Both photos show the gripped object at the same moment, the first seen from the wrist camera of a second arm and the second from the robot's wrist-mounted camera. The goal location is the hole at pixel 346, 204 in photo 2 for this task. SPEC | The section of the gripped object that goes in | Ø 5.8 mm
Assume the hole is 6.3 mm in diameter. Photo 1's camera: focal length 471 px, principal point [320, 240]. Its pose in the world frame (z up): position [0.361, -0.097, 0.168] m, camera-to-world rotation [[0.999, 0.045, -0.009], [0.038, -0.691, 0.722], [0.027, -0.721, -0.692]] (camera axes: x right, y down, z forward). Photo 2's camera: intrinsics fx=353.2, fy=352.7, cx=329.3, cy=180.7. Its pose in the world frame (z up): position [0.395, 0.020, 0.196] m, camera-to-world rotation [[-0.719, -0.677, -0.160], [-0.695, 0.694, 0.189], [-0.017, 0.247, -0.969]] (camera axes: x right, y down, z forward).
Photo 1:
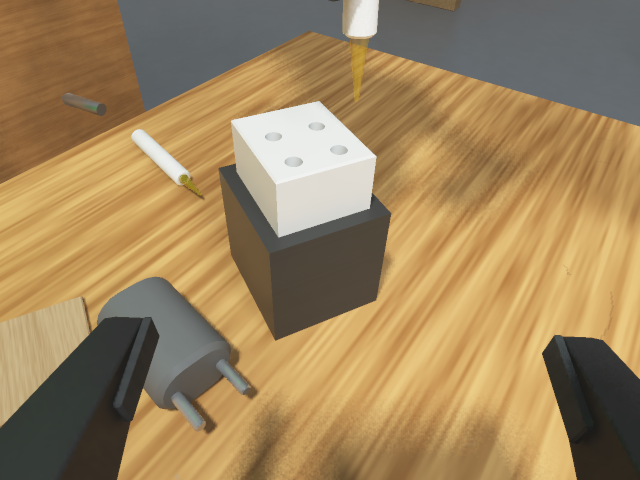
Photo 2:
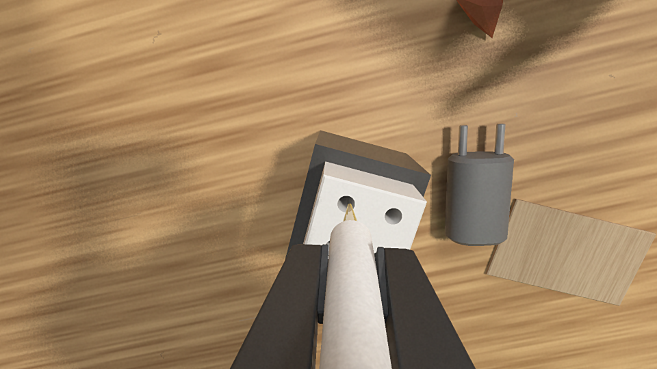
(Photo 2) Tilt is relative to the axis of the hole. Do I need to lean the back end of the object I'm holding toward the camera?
Yes.
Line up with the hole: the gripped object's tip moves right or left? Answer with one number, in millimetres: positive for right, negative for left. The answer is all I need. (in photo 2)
-1
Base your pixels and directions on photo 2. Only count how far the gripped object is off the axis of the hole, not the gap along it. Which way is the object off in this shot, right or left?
It's off to the right.
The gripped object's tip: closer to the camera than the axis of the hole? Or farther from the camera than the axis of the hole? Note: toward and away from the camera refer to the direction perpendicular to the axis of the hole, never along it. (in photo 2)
Closer
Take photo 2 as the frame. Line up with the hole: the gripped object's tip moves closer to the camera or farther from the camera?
Farther
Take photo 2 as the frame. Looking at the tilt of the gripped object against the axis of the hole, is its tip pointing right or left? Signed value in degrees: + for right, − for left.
2
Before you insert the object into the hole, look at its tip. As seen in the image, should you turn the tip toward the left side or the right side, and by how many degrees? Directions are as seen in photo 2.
The left side, 2 degrees
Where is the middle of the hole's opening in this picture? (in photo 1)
[339, 149]
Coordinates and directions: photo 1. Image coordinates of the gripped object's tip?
[356, 101]
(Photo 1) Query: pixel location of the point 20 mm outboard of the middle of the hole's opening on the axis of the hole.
[342, 96]
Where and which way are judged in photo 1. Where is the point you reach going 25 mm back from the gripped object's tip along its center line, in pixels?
[360, 15]
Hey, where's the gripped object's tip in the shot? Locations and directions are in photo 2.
[349, 205]
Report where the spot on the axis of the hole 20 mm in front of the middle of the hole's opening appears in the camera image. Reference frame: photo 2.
[348, 224]
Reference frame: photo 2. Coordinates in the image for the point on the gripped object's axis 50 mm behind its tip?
[353, 326]
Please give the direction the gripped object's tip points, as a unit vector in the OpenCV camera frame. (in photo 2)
[0.04, -0.32, 0.95]
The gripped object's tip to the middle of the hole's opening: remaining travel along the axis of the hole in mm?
21 mm
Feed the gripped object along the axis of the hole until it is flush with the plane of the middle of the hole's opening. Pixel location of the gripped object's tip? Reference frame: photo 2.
[347, 186]
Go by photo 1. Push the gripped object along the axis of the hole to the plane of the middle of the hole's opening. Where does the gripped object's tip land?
[351, 158]
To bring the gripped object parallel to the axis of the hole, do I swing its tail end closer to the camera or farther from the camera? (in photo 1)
Closer
